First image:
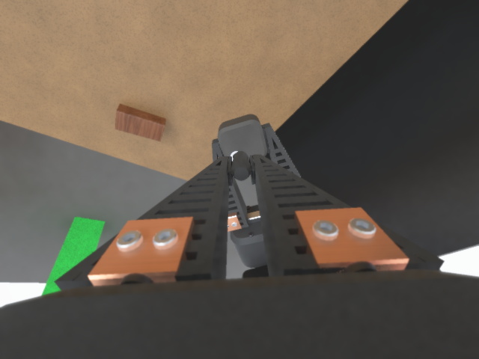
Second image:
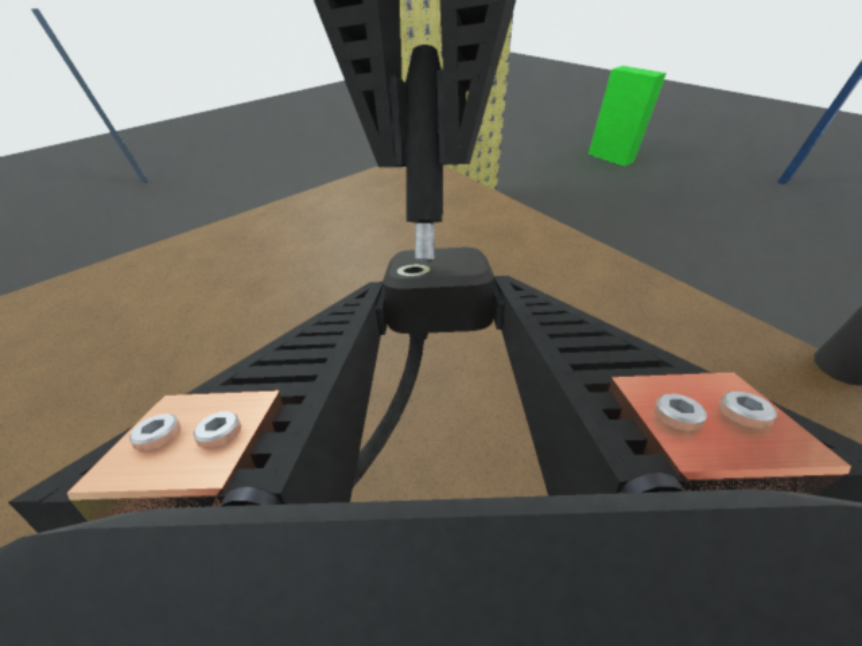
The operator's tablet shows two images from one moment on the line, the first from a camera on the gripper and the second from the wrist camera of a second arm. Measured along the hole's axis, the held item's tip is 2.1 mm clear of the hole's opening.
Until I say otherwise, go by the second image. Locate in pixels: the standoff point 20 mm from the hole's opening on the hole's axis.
[407, 196]

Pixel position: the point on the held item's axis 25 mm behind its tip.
[424, 167]

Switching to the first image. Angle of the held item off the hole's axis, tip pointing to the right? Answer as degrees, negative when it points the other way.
1

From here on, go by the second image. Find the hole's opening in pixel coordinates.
[413, 270]

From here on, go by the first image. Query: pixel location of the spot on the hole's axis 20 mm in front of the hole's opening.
[237, 170]

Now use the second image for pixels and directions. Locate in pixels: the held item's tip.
[424, 261]

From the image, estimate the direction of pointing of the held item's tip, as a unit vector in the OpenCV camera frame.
[-0.01, 0.98, 0.18]

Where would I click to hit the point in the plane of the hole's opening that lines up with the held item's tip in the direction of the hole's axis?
[424, 268]

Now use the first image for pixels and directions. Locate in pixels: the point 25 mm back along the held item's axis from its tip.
[240, 162]

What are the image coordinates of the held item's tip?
[240, 156]

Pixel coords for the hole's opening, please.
[236, 156]

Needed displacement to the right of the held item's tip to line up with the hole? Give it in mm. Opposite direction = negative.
-3

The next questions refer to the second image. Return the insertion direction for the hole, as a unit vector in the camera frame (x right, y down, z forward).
[0.05, 0.88, 0.47]

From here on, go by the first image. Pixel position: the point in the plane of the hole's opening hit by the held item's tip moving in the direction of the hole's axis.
[240, 154]

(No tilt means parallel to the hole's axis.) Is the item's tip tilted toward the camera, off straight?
No.

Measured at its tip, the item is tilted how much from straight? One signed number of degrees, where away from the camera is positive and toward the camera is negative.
+18°

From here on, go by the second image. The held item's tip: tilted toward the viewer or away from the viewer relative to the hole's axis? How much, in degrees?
17° toward

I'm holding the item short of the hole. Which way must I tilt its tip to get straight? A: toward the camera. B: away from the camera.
B
